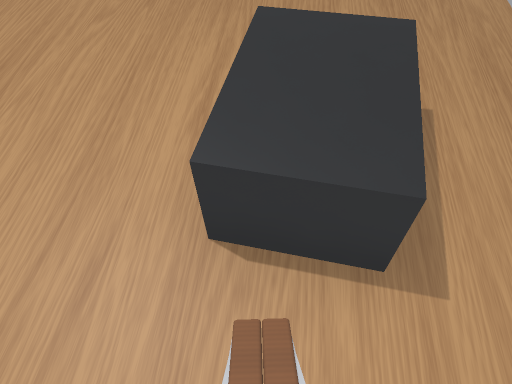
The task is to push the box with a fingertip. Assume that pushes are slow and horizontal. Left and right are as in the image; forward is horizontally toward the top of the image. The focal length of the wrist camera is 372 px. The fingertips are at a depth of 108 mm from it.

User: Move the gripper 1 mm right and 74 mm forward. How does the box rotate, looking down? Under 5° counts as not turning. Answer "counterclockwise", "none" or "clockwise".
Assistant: clockwise

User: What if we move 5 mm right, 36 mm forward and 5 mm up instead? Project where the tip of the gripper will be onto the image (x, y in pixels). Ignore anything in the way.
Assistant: (274, 225)

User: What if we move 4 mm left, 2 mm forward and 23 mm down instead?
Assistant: (249, 355)
